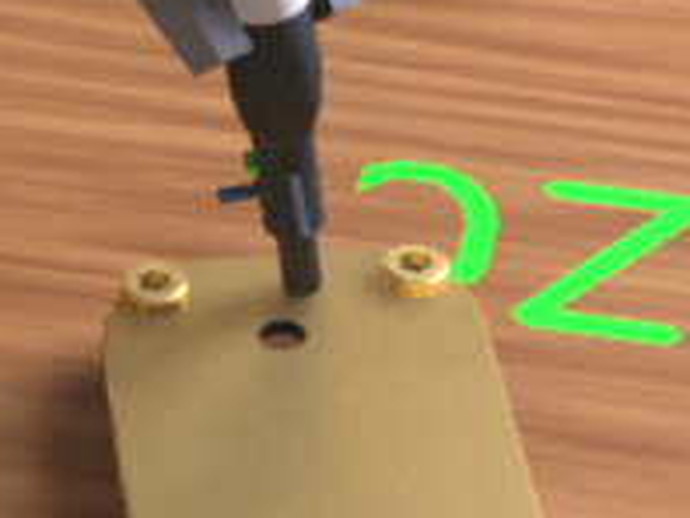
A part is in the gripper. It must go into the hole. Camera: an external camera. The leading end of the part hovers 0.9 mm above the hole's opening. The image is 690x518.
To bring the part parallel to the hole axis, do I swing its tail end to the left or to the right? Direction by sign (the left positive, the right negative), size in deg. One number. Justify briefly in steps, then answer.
Bottom at [302, 284]
30 mm back along its center line: [269, 40]
If it were straight, that would be at [307, 14]
The difference has a component of 37.0 px to the left
At about 11.47 px/mm, that's 37.0 / 11.47 = 3.2 mm
Its tail end leans asin(3.2 / 30) = 6° that way, so its bottom points to the right
So: -6
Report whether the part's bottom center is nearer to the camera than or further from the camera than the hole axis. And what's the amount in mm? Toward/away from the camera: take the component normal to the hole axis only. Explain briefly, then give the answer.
Bottom at [302, 284], hole at [281, 334]
Gap along the axis ≈ 0.9 mm
Pushed straight in, it lands at [302, 292]
Its miss has a component of 42.4 px further from the camera
Scale that way ≈ 6.71 px/mm
Offset = 42.4 / 6.71 = 6.3 mm
So: further, 6.3 mm
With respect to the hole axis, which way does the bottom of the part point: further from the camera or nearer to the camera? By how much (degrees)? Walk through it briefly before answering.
Bottom at [302, 284]
30 mm back along its center line: [269, 40]
If it were straight, that would be at [307, 14]
The difference has a component of 22.0 px nearer to the camera
At about 6.35 px/mm, that's 22.0 / 6.35 = 3.5 mm
Its tail end leans asin(3.5 / 30) = 7° that way, so its bottom points further from the camera
So: further, 7°
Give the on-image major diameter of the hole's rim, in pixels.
47 px
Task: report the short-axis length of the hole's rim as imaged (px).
29 px
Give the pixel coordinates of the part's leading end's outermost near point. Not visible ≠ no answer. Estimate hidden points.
[302, 299]
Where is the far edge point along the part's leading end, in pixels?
[302, 270]
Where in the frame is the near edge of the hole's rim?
[281, 349]
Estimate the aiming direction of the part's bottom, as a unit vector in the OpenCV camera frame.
[0.13, 0.71, 0.69]
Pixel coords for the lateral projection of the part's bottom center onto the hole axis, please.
[281, 327]
